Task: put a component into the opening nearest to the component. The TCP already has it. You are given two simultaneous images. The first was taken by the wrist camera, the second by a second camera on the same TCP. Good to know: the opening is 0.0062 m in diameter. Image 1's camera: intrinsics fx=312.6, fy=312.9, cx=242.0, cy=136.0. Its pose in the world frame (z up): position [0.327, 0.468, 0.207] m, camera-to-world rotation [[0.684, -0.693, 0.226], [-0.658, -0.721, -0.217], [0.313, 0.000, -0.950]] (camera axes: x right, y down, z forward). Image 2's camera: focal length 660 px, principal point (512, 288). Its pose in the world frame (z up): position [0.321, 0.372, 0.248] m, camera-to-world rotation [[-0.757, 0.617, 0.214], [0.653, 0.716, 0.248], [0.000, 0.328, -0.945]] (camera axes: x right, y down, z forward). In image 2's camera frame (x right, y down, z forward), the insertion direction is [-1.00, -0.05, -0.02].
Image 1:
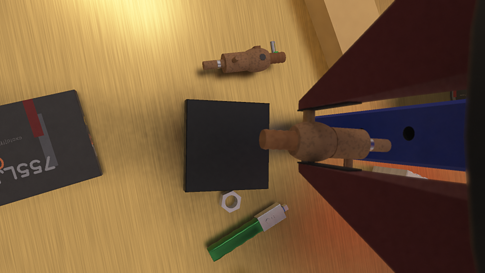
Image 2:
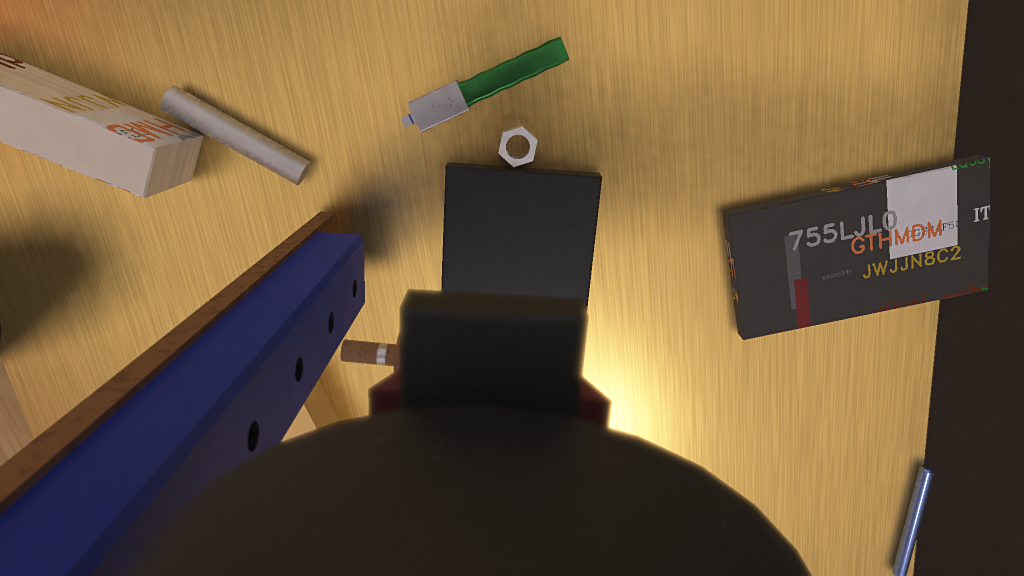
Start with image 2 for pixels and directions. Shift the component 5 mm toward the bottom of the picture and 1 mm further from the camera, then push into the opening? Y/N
No. Swing the component's back end 3° toward the top of the picture, pivoting on its tip. Then make that move, and guide it straight in.
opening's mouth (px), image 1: (408, 133)
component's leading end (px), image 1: (386, 145)
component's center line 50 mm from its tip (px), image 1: (279, 139)
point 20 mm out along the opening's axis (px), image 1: (370, 133)
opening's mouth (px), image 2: (299, 369)
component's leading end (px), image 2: (343, 350)
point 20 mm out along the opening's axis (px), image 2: (381, 373)
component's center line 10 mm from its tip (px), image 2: (384, 354)
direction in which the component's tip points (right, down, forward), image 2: [-0.99, -0.10, -0.04]
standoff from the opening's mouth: 11 mm
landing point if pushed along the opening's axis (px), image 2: (299, 348)
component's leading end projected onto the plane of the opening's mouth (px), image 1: (406, 145)
